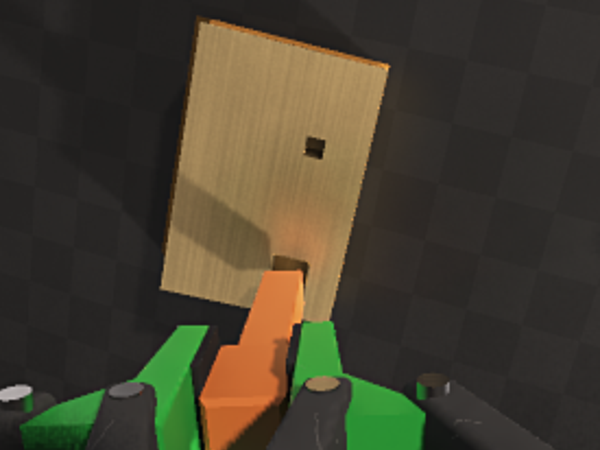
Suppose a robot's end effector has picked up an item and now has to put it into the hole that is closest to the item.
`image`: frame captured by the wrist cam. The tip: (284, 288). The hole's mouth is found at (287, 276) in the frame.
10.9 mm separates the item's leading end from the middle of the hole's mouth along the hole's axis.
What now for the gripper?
Roll the item 15° clockwise, as seen from its back end. Then slide it straight in.
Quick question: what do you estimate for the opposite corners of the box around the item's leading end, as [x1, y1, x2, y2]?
[263, 269, 304, 306]
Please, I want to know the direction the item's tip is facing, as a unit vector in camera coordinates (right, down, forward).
[-0.03, -0.36, 0.93]
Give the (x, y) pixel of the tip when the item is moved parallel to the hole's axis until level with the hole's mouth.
(287, 276)
